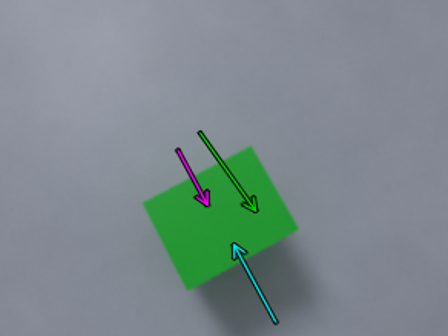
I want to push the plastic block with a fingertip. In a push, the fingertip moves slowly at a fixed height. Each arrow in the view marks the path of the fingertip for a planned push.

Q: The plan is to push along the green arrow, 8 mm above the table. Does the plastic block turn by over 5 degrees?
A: Yes.
